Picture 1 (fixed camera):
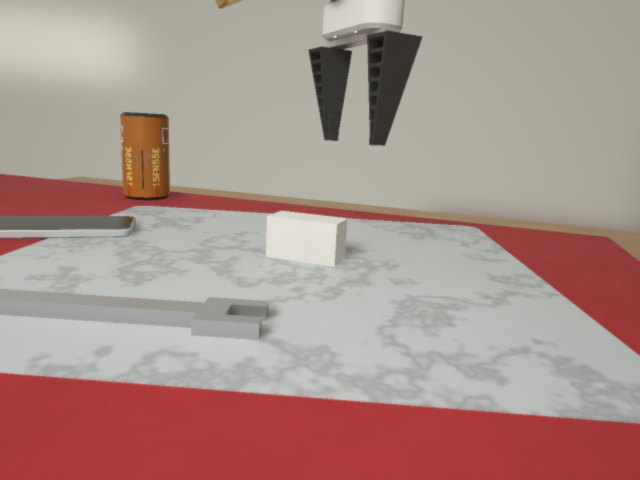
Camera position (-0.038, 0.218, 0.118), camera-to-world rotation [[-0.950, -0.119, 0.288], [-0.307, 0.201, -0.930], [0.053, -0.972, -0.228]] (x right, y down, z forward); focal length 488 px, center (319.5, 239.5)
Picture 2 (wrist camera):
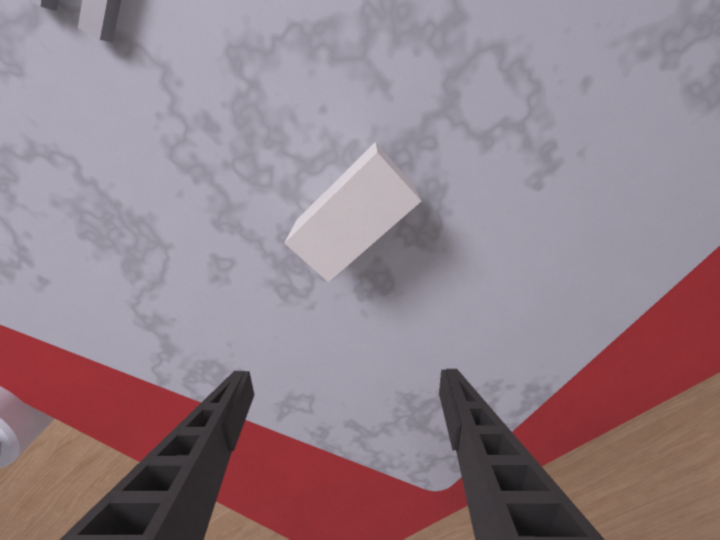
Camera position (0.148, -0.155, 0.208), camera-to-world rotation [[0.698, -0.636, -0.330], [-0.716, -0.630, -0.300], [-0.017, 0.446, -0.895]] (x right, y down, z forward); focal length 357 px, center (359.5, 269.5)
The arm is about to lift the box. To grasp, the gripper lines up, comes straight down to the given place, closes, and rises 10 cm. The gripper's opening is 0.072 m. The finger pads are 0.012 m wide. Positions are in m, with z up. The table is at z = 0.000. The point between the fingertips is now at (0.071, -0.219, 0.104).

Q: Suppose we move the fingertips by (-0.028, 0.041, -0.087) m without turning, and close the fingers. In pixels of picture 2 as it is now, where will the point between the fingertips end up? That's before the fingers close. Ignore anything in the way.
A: (270, 263)

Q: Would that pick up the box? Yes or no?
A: No

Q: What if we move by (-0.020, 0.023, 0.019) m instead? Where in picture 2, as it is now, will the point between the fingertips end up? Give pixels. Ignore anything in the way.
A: (251, 419)

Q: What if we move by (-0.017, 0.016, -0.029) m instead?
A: (298, 335)
